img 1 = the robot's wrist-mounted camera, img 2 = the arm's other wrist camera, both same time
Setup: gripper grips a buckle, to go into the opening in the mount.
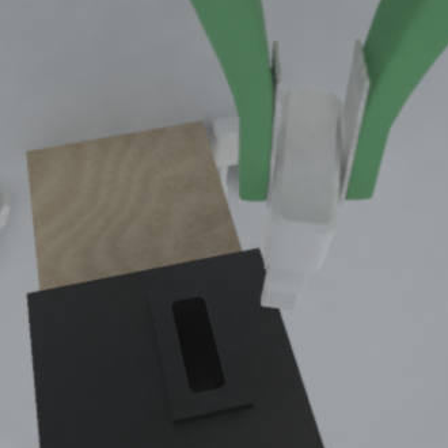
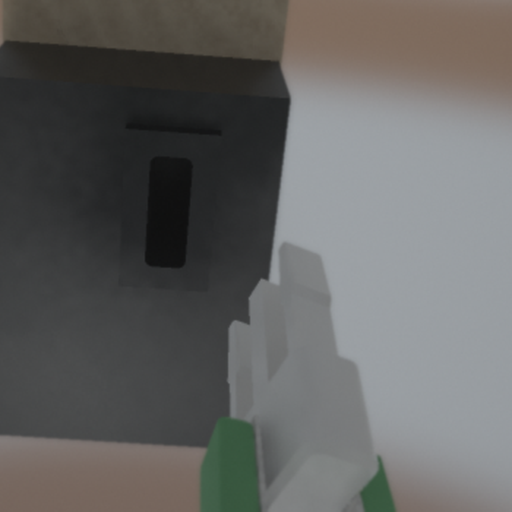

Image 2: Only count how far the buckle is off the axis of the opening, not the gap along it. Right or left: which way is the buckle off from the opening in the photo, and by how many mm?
Right, 18.4 mm
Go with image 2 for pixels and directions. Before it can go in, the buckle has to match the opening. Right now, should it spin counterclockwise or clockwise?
counterclockwise
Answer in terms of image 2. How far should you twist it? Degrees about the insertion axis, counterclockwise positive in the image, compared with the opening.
+20.0
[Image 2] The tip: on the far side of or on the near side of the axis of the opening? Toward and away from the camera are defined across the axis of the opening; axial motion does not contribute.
far side
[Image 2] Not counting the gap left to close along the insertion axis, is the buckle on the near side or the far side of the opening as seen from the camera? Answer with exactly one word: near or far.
far
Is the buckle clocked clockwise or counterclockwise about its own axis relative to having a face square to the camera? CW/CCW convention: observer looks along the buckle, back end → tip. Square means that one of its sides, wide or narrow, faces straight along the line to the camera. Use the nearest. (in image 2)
clockwise
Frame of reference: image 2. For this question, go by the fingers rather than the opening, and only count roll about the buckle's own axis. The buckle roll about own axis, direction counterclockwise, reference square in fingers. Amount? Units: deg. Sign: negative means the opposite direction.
-7.8
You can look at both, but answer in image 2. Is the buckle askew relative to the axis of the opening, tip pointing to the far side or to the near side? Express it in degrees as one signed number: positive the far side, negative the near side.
-9.1
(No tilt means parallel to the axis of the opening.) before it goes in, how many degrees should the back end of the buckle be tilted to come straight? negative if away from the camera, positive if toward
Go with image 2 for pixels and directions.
+9.1°
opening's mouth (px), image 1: (197, 342)
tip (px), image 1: (281, 261)
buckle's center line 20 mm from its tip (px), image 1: (293, 216)
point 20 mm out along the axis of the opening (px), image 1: (194, 298)
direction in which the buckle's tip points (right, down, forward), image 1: [-0.01, 0.48, 0.88]
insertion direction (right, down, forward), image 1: [0.02, 0.61, 0.79]
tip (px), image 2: (273, 293)
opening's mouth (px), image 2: (168, 213)
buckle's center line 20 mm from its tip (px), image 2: (281, 387)
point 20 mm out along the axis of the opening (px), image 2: (162, 264)
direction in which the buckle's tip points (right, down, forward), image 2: [0.02, -0.51, 0.86]
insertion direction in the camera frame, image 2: [0.00, -0.37, 0.93]
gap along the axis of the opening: 0.0273 m
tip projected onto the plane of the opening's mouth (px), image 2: (263, 219)
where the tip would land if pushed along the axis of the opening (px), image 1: (274, 325)
